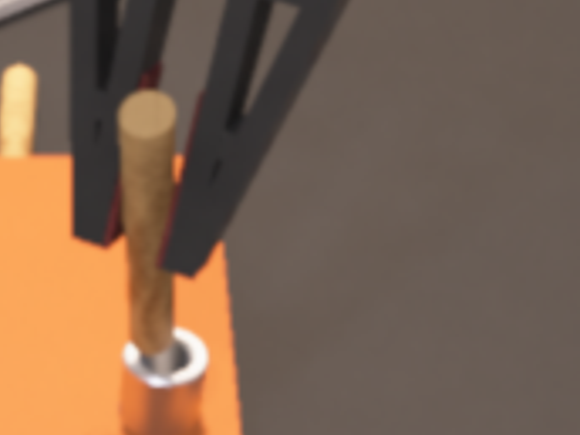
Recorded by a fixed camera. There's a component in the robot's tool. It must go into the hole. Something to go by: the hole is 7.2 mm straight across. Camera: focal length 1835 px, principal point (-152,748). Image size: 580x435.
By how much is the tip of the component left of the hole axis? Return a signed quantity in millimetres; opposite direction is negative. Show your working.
Tip at (151,335), hole at (166,354)
Gap along the axis ≈ 4.4 mm
Pushed straight in, it lands at (149,359)
Its miss has a component of 16.3 px left
Scale that way ≈ 7.17 px/mm
Offset = 16.3 / 7.17 = 2.3 mm
Answer: 2.3
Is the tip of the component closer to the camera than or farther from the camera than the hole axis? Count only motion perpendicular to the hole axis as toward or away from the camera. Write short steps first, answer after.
Tip at (151,335), hole at (166,354)
Gap along the axis ≈ 4.4 mm
Pushed straight in, it lands at (149,359)
Its miss has a component of 6.8 px closer to the camera
Scale that way ≈ 4.84 px/mm
Offset = 6.8 / 4.84 = 1.4 mm
Answer: Closer
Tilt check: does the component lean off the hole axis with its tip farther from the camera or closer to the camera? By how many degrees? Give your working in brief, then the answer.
If it were straight, the component would be seen about 49° from end-on
It's seen about 31° from end-on
Its top leans 49 - 31 = 18° closer to the camera, so its tip points farther from the camera
Answer: 18° farther
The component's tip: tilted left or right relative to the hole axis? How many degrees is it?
4° right
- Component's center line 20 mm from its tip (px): (150,254)
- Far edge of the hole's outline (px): (168,337)
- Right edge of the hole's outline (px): (191,356)
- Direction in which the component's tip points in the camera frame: [0.17, 0.31, 0.93]
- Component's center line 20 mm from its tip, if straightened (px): (166,216)
